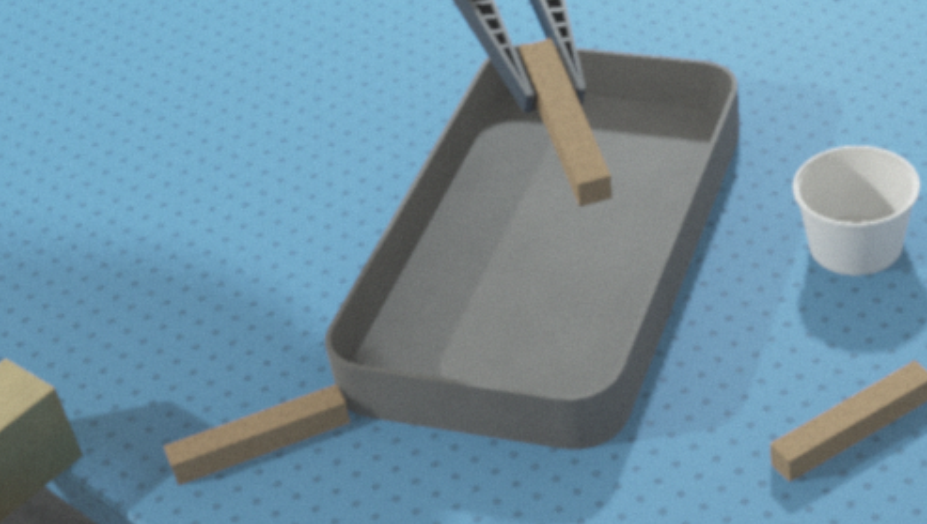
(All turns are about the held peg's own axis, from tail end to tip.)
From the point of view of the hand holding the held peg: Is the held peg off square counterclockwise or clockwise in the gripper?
clockwise
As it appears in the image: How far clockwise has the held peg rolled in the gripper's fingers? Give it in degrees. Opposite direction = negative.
-10
